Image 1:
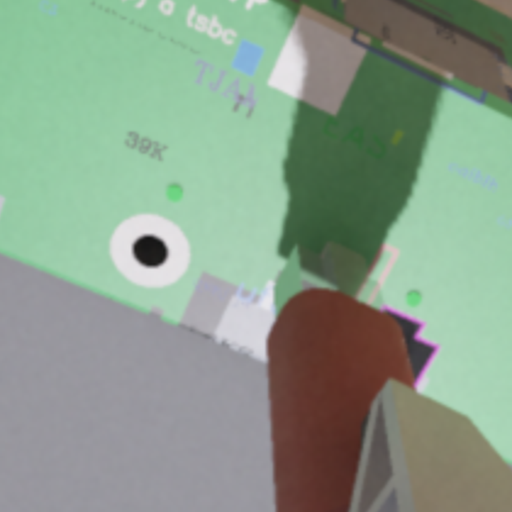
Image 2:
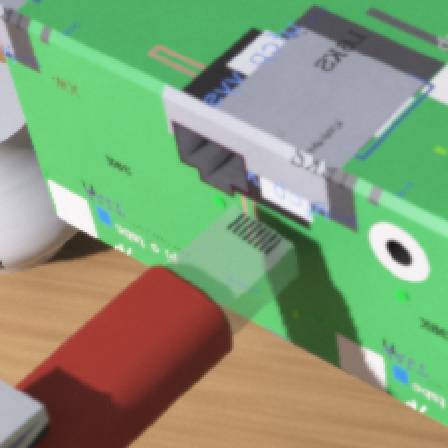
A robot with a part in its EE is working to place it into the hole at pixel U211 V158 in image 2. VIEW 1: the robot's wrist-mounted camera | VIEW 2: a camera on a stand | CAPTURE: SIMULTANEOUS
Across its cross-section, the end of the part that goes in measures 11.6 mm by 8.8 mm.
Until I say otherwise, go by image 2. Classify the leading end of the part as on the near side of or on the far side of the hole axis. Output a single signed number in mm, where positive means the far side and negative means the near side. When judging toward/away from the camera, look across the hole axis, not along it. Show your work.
Image 2: tip at [267, 238], hole at [211, 158]
Image 1: tip at [325, 284], hole at [383, 350]
Let g be the gap along the axis, d the offset away from image 2's camera, and s the offset downward in image 2
s ≈ 13.4 mm
In image 2 it looks 1.9 mm out along the axis: 0.87 g + 0.49 d - 0.02 s = 1.9
In image 1 it looks -7.0 mm across the axis (right is positive): 0.9 d - 0.44 s = -7.0
Solving: g = 3.2 mm, d = -1.2 mm
So: -1.2
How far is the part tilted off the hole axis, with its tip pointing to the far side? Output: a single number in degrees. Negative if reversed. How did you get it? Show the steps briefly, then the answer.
If it were straight, the part would be seen about 61° from end-on
It's seen about 66° from end-on
Its rear end leans 66 - 61 = 5° to the far side, so its tip points to the near side
So: -5
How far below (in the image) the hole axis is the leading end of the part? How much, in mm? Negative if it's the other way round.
+13.4
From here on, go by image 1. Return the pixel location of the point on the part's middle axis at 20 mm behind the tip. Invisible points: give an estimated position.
[338, 363]
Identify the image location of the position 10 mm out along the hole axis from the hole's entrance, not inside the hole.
[384, 390]
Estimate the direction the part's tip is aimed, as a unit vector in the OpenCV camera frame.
[-0.09, -0.56, 0.82]
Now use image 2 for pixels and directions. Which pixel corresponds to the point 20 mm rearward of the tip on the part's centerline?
[168, 328]
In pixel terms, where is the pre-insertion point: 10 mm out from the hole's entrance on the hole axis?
[165, 201]
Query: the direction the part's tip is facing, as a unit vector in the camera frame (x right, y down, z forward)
[0.63, -0.67, 0.39]
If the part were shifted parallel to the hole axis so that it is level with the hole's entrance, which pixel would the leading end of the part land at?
[281, 225]
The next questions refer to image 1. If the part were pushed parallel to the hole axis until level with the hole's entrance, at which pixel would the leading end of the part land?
[326, 273]
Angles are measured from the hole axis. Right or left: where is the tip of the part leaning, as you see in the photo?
left
